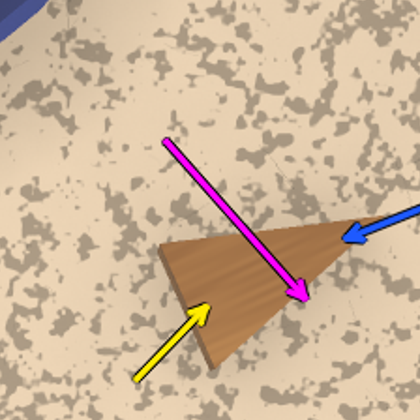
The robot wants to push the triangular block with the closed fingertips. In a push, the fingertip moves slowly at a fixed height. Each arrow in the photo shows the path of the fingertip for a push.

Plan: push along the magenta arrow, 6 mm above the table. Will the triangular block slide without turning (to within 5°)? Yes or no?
No
